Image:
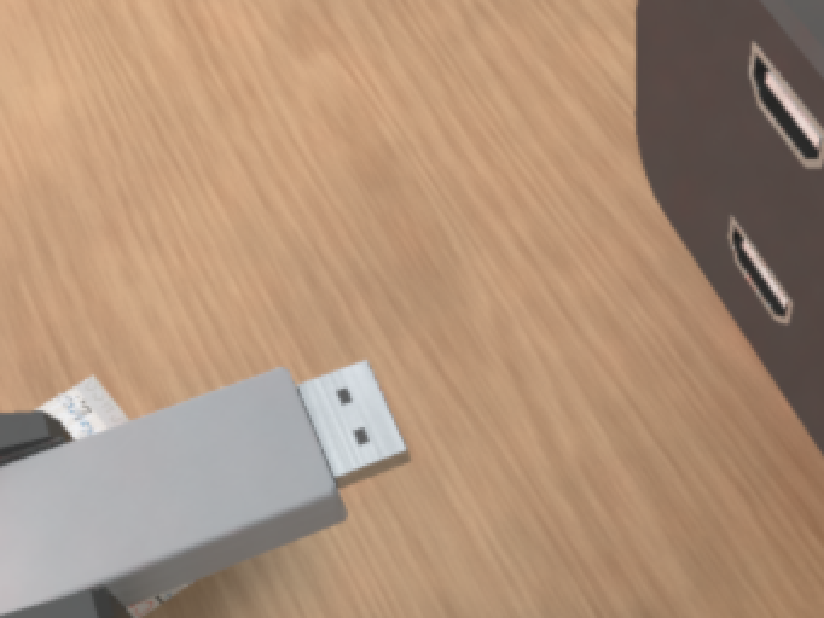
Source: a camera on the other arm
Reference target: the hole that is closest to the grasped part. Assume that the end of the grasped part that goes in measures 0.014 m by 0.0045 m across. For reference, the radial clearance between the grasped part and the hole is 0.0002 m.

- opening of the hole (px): (758, 275)
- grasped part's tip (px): (391, 413)

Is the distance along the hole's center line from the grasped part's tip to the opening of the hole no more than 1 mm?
no
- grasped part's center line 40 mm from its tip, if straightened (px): (48, 542)
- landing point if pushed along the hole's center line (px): (758, 275)

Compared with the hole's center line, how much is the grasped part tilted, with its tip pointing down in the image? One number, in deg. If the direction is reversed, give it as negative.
0

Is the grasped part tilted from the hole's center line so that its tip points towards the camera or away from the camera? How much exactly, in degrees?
0°
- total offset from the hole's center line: 0.1 mm
